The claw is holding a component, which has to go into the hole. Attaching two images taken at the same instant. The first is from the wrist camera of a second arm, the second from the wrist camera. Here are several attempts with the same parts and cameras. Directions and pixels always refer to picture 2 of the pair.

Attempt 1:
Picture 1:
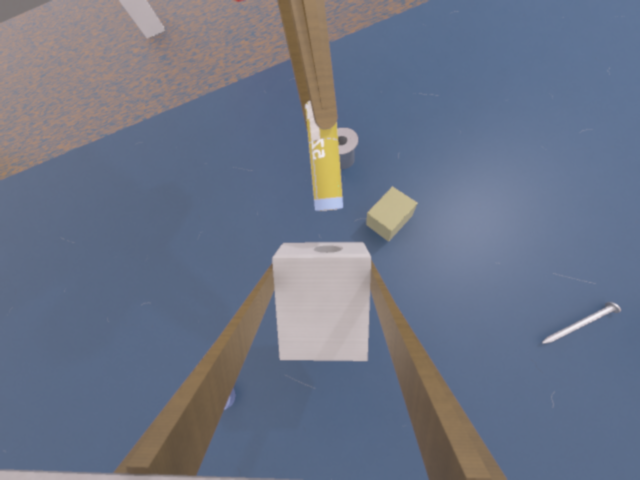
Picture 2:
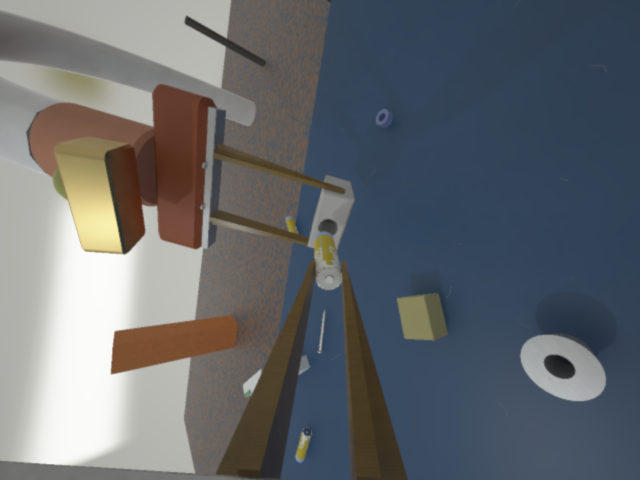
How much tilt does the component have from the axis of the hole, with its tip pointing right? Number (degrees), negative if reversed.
-6
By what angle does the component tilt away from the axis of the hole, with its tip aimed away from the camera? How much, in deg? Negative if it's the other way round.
+3
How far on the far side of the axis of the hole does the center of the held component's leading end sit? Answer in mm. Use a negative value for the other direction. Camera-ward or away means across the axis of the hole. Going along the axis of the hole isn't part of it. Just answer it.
+0.5
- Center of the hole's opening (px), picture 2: (328, 228)

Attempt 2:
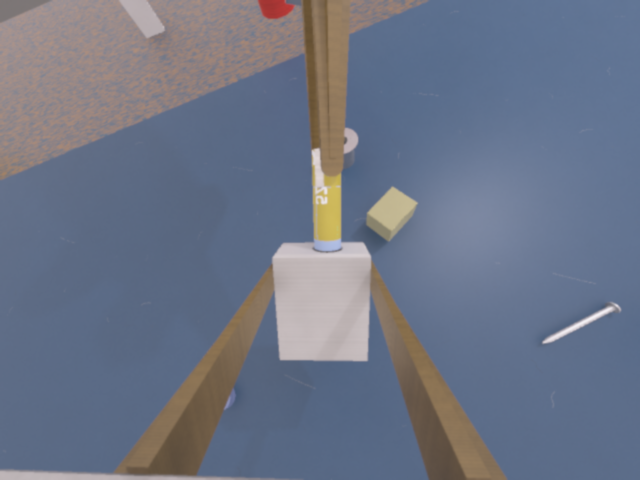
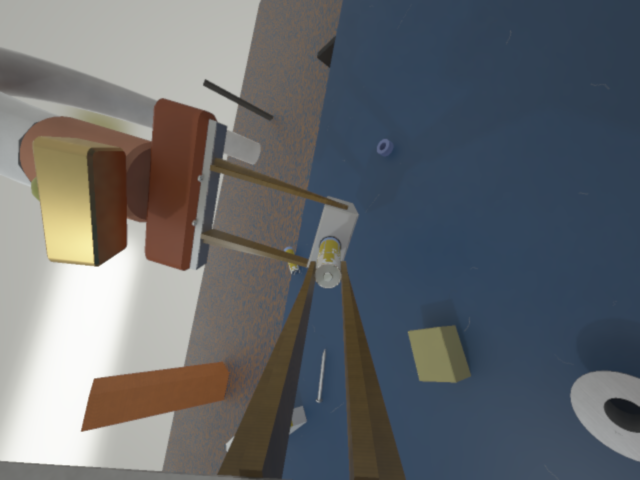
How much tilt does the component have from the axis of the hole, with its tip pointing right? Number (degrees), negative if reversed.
0
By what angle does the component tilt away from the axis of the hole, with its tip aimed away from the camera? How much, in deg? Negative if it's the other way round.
0
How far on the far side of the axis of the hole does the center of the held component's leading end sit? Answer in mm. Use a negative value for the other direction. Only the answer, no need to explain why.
0.0
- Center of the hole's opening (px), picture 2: (330, 246)

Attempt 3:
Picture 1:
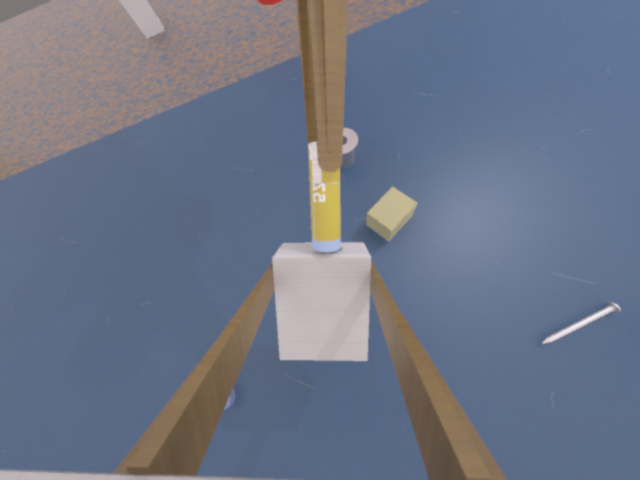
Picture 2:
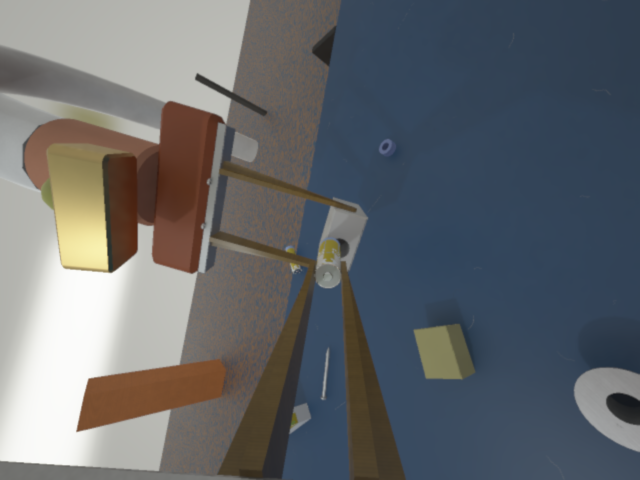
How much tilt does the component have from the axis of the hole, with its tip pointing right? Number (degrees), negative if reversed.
+1
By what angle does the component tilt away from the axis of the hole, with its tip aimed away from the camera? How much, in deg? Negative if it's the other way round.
+1
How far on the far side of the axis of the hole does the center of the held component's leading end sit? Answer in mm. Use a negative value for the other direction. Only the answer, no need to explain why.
-2.9
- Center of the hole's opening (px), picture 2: (339, 248)
